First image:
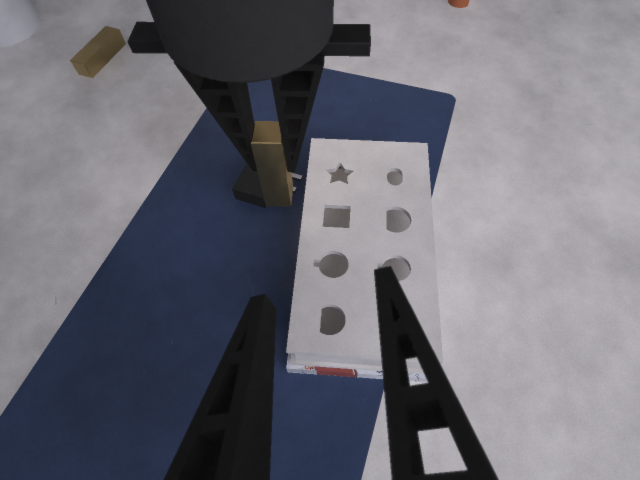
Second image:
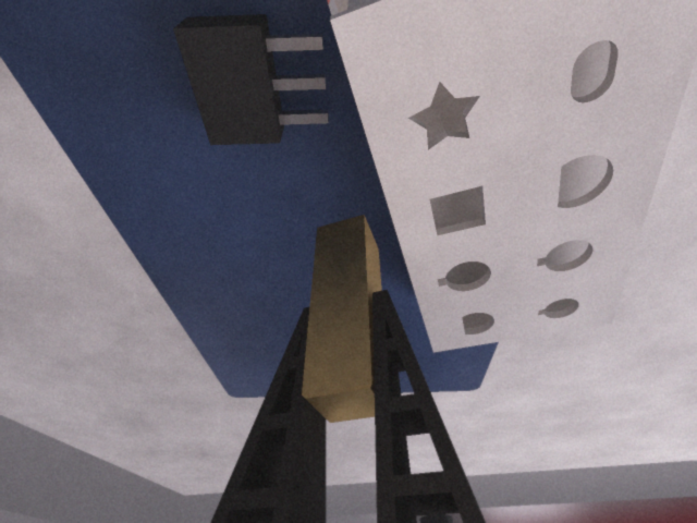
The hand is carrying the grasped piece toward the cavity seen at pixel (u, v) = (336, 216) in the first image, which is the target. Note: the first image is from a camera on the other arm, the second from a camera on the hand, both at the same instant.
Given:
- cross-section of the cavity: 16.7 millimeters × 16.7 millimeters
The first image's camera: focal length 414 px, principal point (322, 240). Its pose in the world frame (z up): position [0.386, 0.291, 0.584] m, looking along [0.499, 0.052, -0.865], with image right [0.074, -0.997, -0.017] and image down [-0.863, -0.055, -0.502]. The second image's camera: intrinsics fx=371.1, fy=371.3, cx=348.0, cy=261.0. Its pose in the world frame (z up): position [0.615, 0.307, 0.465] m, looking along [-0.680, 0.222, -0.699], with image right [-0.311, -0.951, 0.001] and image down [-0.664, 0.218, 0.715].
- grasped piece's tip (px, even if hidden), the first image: (279, 196)
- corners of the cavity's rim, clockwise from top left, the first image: (324, 204), (350, 205), (349, 228), (322, 226)
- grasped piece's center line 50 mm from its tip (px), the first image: (269, 140)
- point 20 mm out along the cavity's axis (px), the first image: (337, 197)
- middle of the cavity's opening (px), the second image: (458, 212)
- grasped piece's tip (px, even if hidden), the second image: (348, 237)
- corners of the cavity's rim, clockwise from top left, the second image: (429, 199), (482, 185), (485, 224), (437, 235)
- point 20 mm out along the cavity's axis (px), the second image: (472, 254)
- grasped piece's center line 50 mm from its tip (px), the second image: (348, 381)
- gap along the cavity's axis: 8 mm
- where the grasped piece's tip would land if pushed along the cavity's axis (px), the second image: (348, 222)
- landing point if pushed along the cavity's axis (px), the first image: (281, 203)
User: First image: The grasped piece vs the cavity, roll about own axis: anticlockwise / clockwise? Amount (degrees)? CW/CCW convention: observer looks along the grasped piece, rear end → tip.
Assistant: anticlockwise, 1 degree
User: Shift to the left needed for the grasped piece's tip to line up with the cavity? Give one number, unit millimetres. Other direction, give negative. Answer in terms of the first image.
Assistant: -35
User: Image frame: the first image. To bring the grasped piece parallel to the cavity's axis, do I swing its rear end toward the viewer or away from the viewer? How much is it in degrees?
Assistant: 0 degrees
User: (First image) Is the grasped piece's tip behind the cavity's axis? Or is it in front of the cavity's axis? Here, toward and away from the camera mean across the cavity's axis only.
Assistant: behind
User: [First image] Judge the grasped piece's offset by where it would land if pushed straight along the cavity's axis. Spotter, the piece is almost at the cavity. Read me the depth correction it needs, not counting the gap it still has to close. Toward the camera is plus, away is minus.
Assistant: +13 mm
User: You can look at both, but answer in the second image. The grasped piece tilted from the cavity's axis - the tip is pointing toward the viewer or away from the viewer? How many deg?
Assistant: 0 degrees
